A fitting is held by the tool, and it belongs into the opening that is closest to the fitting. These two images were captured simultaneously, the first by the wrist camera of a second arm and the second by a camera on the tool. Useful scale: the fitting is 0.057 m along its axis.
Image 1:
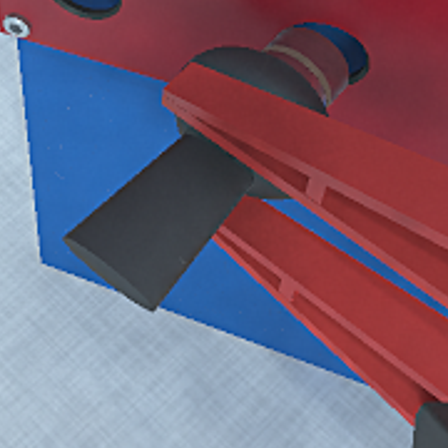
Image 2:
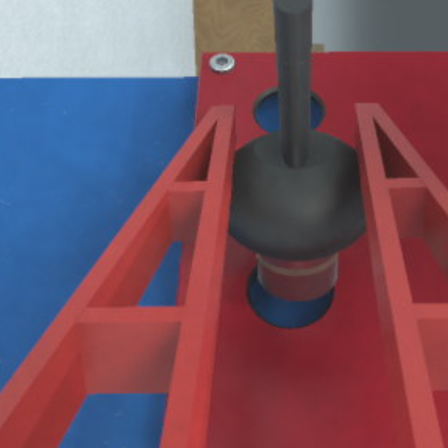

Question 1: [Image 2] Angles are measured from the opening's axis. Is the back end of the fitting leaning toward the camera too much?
No
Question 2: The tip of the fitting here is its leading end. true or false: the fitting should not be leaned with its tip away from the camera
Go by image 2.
false
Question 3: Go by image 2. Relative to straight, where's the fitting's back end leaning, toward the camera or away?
It's leaning away from the camera.
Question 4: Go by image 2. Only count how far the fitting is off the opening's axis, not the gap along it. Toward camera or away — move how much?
1 mm toward the camera.
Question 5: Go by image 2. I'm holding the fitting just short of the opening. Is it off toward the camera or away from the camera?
It's off away from the camera.
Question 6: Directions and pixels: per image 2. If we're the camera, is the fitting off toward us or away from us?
away from us
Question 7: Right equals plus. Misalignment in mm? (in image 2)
1 mm
